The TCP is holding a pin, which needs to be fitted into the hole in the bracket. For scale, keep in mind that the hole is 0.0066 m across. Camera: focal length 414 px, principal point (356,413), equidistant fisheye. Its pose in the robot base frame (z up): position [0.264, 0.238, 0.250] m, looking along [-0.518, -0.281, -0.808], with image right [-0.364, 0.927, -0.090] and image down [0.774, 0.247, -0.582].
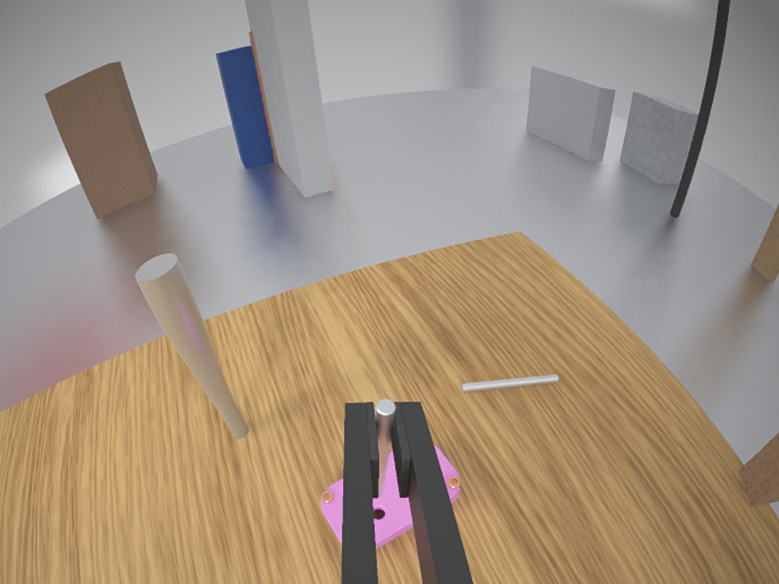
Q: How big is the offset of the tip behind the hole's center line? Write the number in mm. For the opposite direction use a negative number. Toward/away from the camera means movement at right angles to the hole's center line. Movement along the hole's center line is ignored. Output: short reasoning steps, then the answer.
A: Tip at (376,492), hole at (378,512)
Gap along the axis ≈ 21.6 mm
Pushed straight in, it lands at (378,511)
Its miss has a component of 1.6 px away from the viewer
Scale that way ≈ 1.92 px/mm
Offset = 1.6 / 1.92 = 0.8 mm
Answer: 0.8
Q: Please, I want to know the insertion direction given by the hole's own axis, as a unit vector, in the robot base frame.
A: [0.00, 0.00, -1.00]
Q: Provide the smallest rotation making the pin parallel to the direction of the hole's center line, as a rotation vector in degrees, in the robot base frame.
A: [5, 0, 0]
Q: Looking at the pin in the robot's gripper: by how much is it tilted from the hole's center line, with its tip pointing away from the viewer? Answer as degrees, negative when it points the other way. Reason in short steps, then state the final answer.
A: If it were straight, the pin would be seen about 25° from end-on
It's seen about 23° from end-on
Its top leans 25 - 23 = 2° toward the viewer, so its tip points away from the viewer
Answer: 2
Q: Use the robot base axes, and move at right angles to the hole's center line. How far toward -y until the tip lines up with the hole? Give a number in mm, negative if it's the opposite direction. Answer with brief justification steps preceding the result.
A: Move to the right ≈ -0.2 mm, along [-0.44, 0.90, 0.00]
Move away from the viewer ≈ -0.8 mm, along [-0.90, -0.44, 0.00]
y: -0.2 × 0.9 + -0.8 × -0.44 = 0.2 mm
Answer: -0.2
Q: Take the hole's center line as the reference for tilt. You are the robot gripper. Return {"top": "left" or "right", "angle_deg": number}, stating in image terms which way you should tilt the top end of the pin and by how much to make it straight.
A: {"top": "left", "angle_deg": 5}
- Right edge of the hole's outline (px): (385,511)
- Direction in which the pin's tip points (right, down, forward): [0.00, 0.55, 0.83]
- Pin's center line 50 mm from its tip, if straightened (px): (369,428)
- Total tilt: 5°
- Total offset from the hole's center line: 0.8 mm
